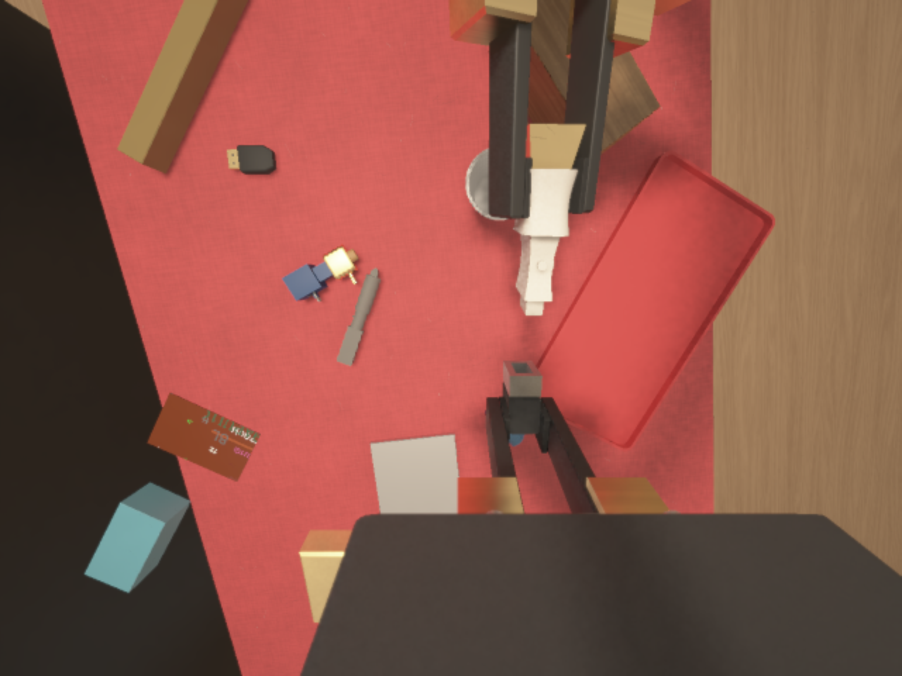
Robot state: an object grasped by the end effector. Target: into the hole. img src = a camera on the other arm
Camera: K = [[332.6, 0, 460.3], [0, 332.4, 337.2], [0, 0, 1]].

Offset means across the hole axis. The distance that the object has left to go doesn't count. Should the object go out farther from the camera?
No
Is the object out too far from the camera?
Yes
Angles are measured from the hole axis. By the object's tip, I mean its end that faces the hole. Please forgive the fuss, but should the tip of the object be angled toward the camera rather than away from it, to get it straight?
Yes
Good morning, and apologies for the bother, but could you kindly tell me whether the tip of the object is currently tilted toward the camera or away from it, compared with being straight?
Away
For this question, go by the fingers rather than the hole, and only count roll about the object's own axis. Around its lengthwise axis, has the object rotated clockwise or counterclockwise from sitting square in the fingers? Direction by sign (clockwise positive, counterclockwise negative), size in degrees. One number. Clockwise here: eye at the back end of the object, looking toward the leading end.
26.6
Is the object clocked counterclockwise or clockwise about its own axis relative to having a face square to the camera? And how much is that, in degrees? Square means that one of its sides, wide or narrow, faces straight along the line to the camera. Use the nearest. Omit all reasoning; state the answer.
12.8° counterclockwise
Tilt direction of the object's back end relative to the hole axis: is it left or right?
right
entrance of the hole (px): (521, 367)
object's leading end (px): (530, 310)
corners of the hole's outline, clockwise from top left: (510, 362), (526, 362), (533, 373), (515, 373)
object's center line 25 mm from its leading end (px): (537, 245)
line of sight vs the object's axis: 72.4°
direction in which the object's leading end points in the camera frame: [-0.02, 0.92, 0.39]
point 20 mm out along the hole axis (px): (523, 316)
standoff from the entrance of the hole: 21.3 mm
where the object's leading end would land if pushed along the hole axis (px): (528, 361)
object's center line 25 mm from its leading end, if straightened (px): (533, 244)
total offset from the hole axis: 9.0 mm
